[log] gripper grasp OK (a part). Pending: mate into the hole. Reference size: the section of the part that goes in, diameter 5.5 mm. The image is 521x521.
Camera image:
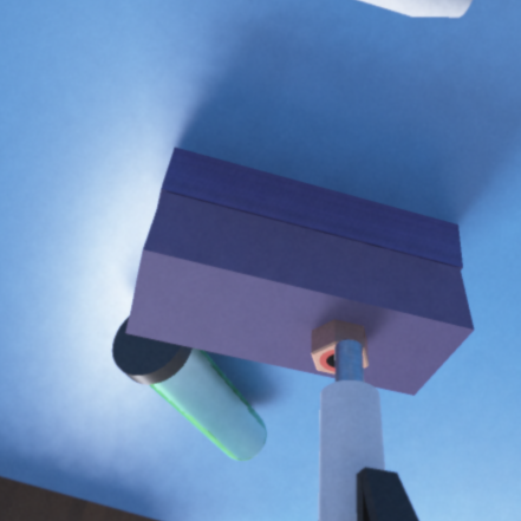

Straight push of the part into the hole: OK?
No. Shift the part 1.8 mm left and 9.3 mm to the far side. Then slide it straight in.
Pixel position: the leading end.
x=348, y=344
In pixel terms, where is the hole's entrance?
x=340, y=360
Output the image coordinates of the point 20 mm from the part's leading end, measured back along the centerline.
x=351, y=445
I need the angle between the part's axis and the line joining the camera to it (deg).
56°
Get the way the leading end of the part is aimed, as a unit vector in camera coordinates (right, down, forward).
[0.05, -0.65, 0.75]
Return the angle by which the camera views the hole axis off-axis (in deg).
58°
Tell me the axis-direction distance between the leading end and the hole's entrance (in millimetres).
2.2 mm
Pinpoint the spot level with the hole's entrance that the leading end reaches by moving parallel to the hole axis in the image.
x=348, y=335
